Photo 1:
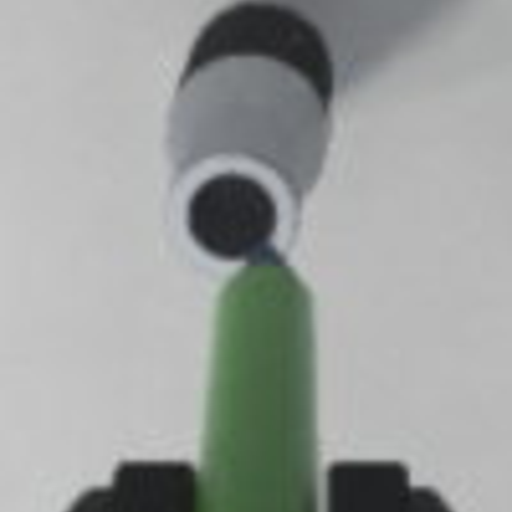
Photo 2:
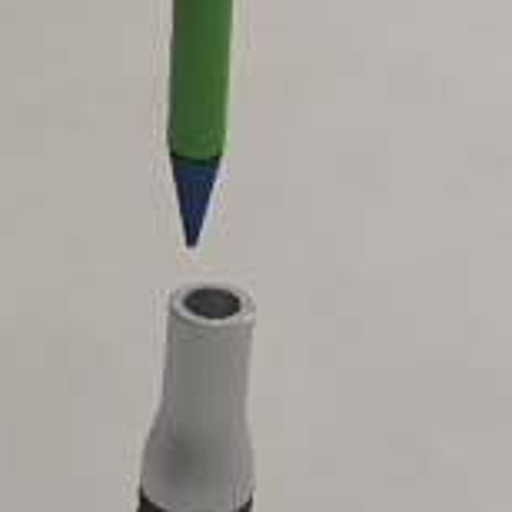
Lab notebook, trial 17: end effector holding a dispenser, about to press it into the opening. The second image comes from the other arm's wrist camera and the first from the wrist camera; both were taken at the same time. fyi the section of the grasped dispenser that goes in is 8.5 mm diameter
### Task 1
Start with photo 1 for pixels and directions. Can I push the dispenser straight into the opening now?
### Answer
No. Move the dispenser 4.0 mm left. Then slide it straight in.
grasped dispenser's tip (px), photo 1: [267, 250]
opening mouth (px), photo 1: [231, 216]
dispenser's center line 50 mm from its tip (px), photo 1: [259, 458]
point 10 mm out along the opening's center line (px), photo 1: [226, 245]
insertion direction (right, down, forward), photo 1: [0.00, -0.31, 0.95]
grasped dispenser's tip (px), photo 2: [191, 245]
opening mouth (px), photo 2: [212, 303]
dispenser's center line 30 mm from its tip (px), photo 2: [199, 67]
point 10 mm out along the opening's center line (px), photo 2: [216, 248]
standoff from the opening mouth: 10.2 mm
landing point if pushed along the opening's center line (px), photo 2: [186, 302]
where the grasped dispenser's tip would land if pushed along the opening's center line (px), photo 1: [271, 221]
